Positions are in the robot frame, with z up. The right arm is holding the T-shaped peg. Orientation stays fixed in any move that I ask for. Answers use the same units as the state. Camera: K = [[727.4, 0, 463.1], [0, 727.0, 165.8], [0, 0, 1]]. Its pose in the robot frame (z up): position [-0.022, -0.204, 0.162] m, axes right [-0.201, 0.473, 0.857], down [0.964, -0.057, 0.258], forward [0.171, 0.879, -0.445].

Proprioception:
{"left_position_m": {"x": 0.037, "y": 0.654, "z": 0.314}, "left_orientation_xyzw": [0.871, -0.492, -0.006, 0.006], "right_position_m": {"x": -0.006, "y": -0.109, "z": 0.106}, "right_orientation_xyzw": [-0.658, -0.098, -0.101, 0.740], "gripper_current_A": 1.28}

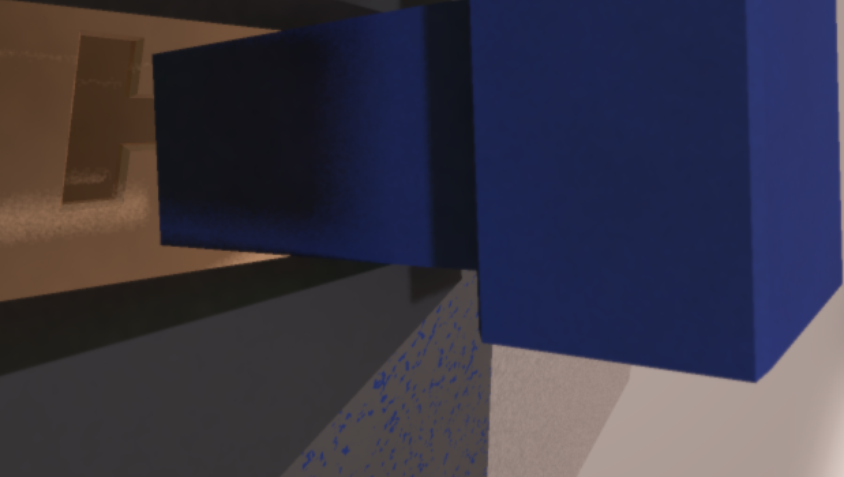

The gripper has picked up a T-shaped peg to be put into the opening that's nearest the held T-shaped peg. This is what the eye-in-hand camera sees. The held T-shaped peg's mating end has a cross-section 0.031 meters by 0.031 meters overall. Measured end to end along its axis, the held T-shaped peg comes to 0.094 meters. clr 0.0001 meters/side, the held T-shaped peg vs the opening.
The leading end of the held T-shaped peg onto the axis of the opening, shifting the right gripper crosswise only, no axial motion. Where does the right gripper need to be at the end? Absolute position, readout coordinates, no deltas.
{"x": -0.005, "y": -0.107, "z": 0.106}
